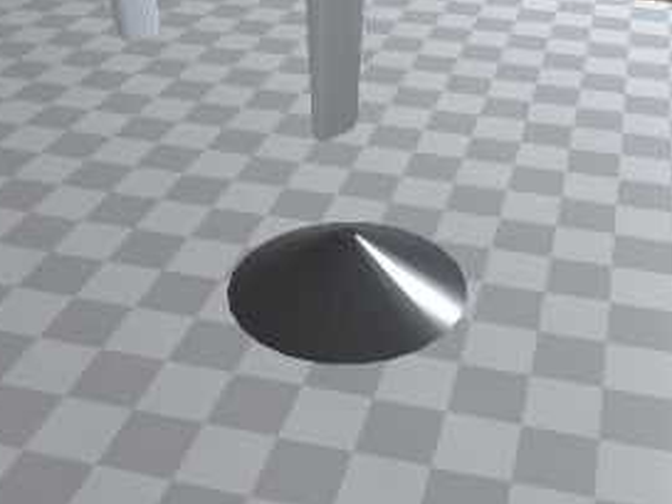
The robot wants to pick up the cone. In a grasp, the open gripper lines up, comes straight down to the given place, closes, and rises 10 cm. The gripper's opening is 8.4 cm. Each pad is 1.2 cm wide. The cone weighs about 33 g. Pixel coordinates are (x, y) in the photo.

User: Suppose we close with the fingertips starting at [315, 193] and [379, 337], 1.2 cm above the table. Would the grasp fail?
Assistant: Yes.
